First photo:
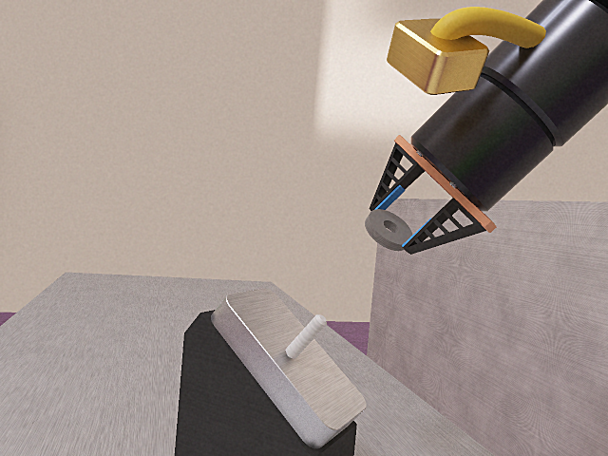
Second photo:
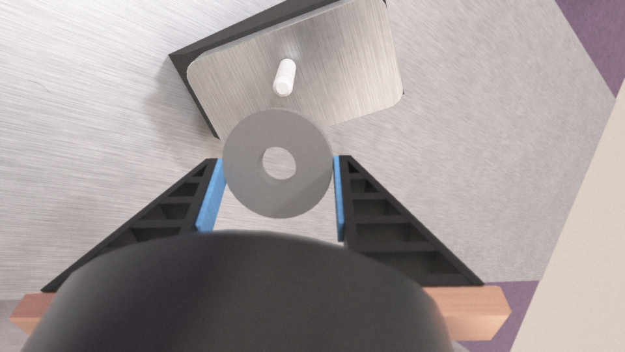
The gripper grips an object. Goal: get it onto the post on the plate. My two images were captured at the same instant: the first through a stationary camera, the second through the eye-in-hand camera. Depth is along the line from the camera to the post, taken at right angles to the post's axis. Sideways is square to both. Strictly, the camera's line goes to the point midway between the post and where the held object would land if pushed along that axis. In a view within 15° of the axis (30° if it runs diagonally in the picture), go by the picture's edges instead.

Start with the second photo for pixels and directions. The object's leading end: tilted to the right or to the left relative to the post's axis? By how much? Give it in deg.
10° right
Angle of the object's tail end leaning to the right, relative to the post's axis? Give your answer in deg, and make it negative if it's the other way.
-10
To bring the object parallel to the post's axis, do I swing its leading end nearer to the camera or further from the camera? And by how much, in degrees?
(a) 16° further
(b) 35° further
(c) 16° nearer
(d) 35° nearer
c
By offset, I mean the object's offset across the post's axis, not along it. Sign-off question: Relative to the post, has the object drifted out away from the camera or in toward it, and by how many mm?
In toward the camera, 4 mm
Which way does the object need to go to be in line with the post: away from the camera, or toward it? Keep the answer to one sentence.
It needs to go away from the camera.
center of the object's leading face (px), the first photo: [386, 233]
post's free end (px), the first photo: [322, 318]
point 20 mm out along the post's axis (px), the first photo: [340, 299]
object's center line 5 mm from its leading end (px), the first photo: [390, 227]
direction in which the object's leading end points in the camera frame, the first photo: [-0.41, 0.70, 0.59]
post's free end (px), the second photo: [282, 88]
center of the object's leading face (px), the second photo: [280, 161]
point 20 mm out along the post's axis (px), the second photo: [278, 102]
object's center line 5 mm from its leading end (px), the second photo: [277, 165]
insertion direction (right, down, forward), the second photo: [0.01, -0.55, 0.83]
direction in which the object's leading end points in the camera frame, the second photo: [0.11, -0.26, 0.96]
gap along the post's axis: 78 mm
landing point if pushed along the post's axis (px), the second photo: [293, 82]
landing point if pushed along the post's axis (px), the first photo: [316, 311]
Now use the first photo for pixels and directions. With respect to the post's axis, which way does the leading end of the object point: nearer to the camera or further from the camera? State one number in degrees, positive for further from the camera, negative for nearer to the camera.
18
